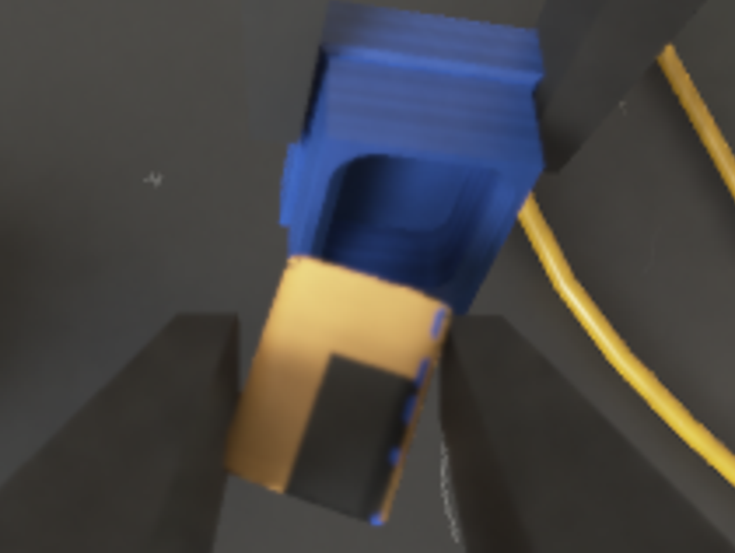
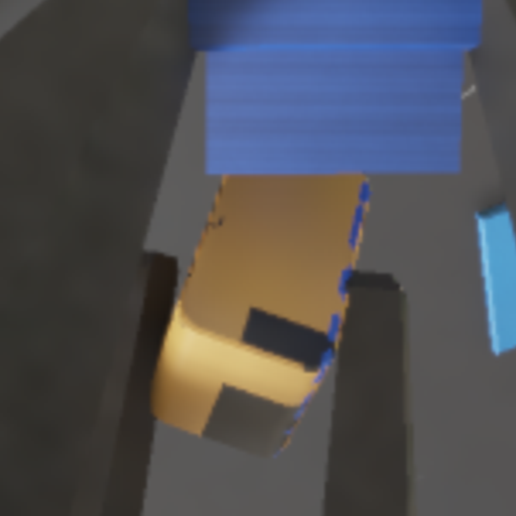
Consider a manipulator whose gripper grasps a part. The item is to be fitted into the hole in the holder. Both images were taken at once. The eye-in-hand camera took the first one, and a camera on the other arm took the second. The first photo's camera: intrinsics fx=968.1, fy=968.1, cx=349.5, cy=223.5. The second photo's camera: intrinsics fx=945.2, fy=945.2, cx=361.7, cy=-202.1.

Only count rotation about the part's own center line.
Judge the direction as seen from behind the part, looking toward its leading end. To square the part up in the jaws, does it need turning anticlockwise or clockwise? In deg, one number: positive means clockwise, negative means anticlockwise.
4
